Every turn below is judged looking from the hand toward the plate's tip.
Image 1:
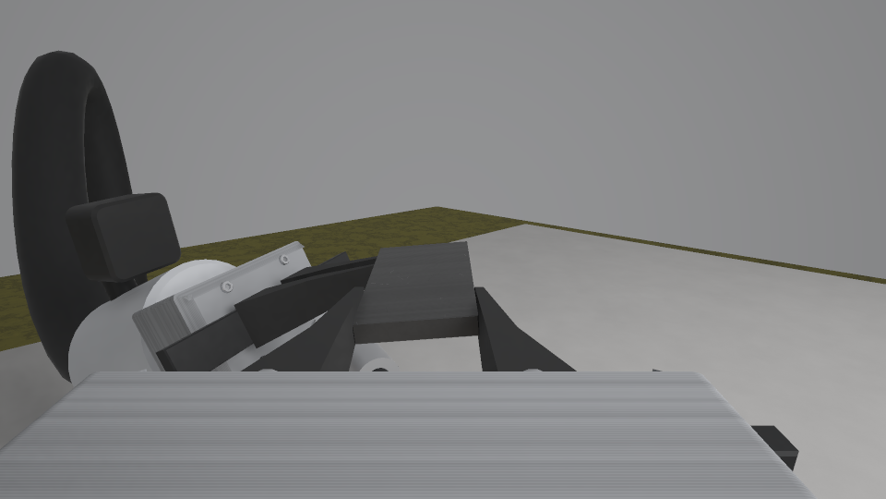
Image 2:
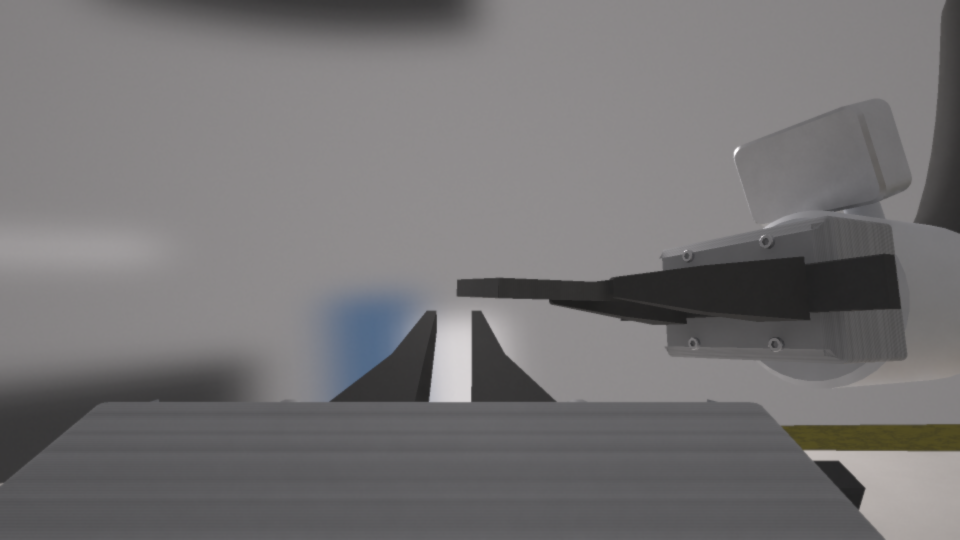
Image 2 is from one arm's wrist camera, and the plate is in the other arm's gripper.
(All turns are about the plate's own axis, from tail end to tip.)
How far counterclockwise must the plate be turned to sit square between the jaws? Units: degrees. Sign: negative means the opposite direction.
-5
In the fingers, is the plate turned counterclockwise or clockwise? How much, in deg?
5° counterclockwise
